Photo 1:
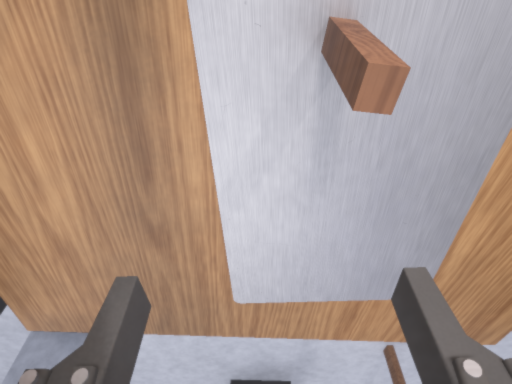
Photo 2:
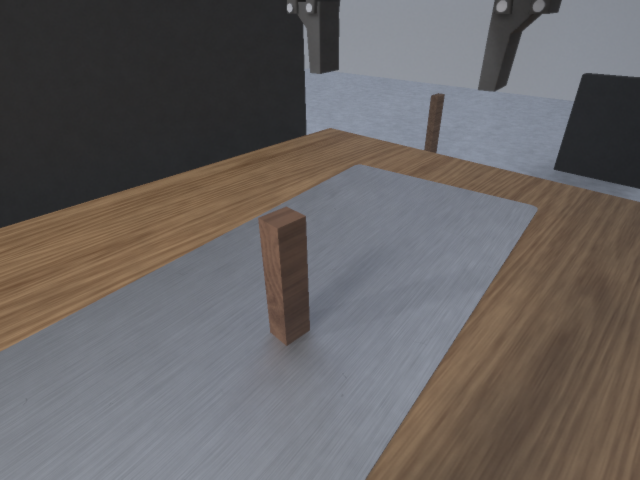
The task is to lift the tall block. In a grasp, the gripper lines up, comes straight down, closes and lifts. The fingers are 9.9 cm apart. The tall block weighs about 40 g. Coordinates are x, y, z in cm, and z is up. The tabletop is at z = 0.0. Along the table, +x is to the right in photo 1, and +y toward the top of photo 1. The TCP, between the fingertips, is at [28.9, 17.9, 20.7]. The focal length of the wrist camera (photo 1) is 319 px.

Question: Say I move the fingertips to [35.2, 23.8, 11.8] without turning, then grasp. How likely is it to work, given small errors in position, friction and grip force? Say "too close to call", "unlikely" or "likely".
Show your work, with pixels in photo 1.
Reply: Open fingertips: [293, 66] and [497, 56]
Their height above the table: 11.8 cm
Way in: clear.
Between the pads: nothing. They close 0.5 cm short of it.
Answer: unlikely
